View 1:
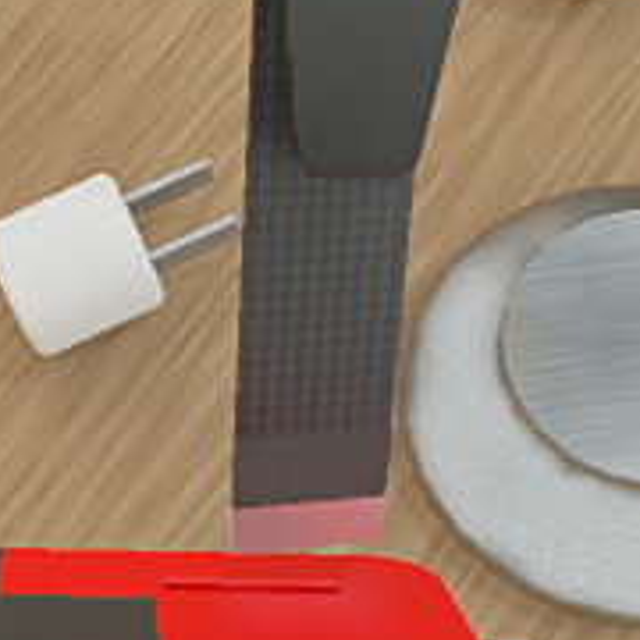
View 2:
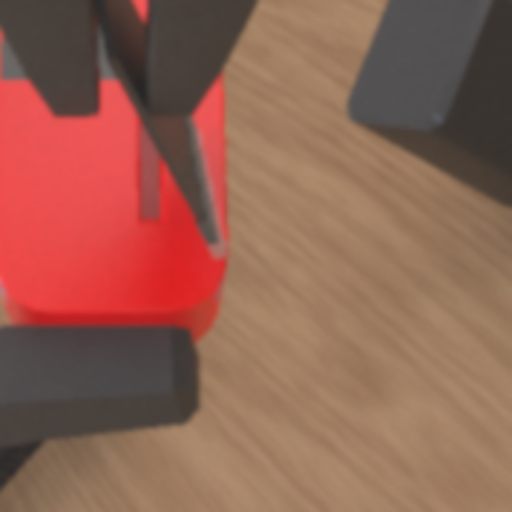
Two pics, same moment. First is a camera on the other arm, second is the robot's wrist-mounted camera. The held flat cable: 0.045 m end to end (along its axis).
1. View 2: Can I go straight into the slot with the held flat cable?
No. Tilt the held flat cable's back end 12° right, pivoting on its tip. Twist it 10° clockwise, as seen from its back end. Move the held flat cable 6 mm left and 4 mm away from the camera. Then slide it straight in.

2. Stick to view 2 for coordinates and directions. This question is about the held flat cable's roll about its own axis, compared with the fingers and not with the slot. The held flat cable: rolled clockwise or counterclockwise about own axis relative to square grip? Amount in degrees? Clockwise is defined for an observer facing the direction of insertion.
10° counterclockwise
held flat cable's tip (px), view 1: (305, 543)
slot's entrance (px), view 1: (251, 585)
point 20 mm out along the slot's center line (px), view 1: (262, 322)
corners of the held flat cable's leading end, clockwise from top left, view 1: (228, 546), (376, 532), (381, 540), (231, 554)
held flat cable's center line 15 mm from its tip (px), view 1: (317, 369)
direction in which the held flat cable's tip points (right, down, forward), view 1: [0.01, 0.91, 0.41]
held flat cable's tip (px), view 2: (207, 195)
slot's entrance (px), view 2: (150, 152)
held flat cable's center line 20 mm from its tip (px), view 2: (166, 114)
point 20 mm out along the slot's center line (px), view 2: (153, 70)
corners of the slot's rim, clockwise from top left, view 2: (139, 88), (159, 88), (161, 219), (141, 219)
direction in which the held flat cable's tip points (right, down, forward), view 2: [0.20, 0.39, 0.90]
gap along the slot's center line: 1 mm
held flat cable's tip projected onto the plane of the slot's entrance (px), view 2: (207, 200)
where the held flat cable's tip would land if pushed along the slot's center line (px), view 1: (304, 561)

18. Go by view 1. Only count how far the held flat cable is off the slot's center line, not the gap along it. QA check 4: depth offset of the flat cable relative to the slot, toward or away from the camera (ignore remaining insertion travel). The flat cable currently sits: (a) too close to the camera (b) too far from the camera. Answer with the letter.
b

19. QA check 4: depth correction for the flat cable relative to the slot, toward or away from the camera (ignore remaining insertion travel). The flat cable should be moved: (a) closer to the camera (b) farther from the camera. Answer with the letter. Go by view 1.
a
